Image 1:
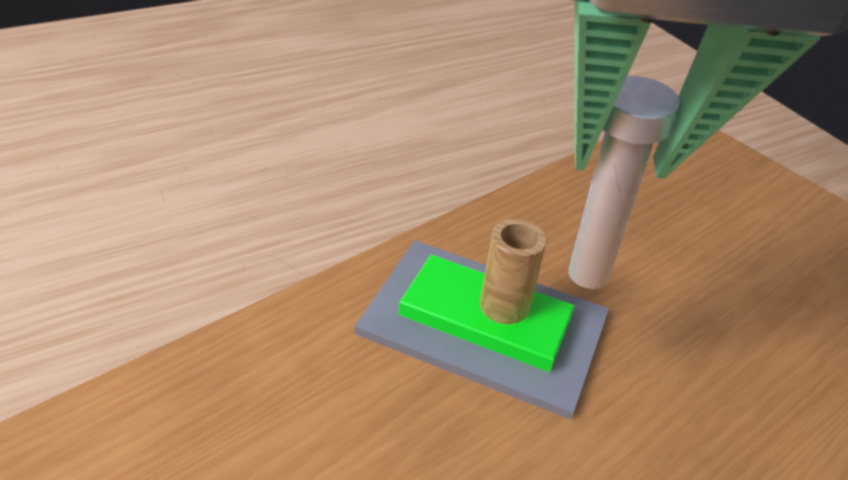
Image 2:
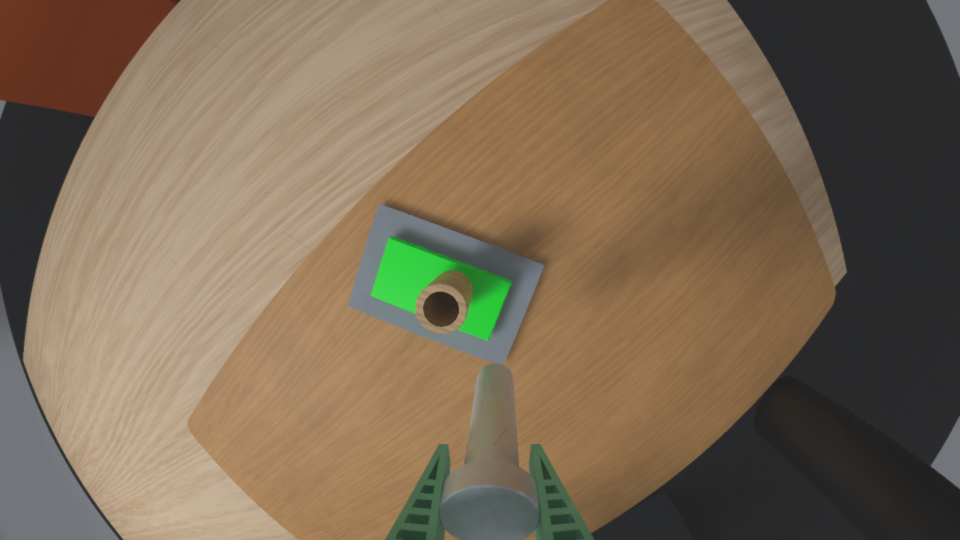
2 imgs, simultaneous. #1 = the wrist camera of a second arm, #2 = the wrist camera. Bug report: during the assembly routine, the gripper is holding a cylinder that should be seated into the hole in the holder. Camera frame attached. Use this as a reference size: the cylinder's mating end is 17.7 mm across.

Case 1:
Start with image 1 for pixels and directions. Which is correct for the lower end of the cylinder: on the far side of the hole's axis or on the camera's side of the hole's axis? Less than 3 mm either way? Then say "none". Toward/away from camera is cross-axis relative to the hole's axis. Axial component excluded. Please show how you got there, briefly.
Image 1: tip at [587, 276], hole at [519, 236]
Image 2: tip at [495, 378], hole at [440, 309]
Let g be the gap along the axis, d the offset away from image 1's camera, and s the offset to the right in image 1
s ≈ 34.1 mm
In image 1 it looks -11.2 mm out along the axis: 0.76 g + 0.65 d - 0.04 s = -11.2
In image 2 it looks 15.2 mm out along the axis: 0.28 g - 0.91 d - 0.3 s = 15.2
Solving: g = 8.7 mm, d = -25.3 mm
Answer: camera's side
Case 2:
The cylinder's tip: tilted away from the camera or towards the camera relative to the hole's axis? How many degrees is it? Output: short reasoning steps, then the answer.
If it were straight, the cylinder would be seen about 48° from end-on
It's seen about 46° from end-on
Its rear end leans 48 - 46 = 2° towards the camera, so its tip points away from the camera
Answer: 2 degrees away
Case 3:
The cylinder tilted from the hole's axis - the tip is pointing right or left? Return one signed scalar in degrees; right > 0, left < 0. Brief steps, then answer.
Tip at [587, 276]
50 mm back along its center line: [614, 187]
If it were straight, that would be at [616, 186]
The difference has a component of 2.1 px left
At about 2.65 px/mm, that's 2.1 / 2.65 = 0.8 mm
Its rear end leans asin(0.8 / 50) = 1° that way, so its tip points right
Answer: 1
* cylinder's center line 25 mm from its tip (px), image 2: [494, 403]
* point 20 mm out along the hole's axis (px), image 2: [434, 320]
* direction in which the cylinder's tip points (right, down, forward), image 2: [0.03, -0.15, 0.99]
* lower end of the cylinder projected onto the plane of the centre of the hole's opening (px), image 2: [495, 371]
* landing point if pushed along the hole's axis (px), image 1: [583, 291]
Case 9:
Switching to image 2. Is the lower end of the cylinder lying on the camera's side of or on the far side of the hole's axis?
far side
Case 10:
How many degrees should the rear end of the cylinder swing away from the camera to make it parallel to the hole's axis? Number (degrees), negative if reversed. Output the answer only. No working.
-1
